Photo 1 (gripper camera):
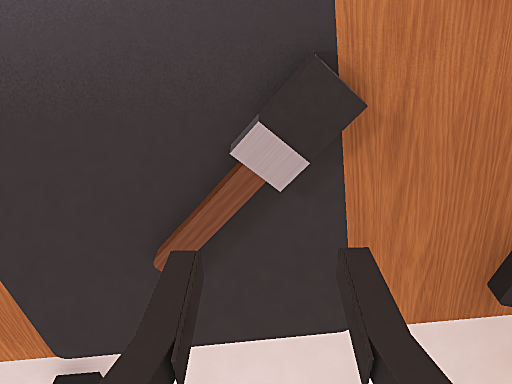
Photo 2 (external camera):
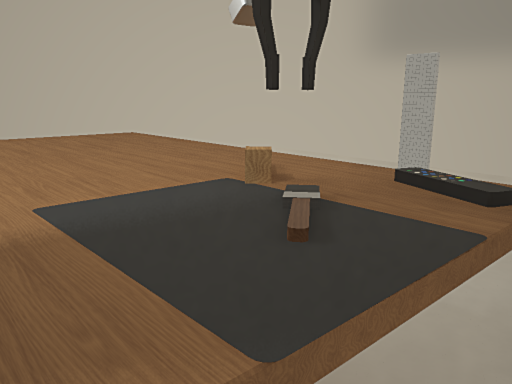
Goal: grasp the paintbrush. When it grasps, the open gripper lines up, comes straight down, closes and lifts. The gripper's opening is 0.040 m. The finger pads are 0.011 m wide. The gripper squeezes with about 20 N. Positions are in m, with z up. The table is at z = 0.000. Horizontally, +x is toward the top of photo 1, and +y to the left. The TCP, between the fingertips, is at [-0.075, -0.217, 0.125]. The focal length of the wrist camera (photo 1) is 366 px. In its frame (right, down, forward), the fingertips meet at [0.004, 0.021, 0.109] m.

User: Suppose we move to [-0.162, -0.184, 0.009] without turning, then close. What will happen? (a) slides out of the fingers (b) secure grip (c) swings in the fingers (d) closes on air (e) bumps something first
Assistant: e
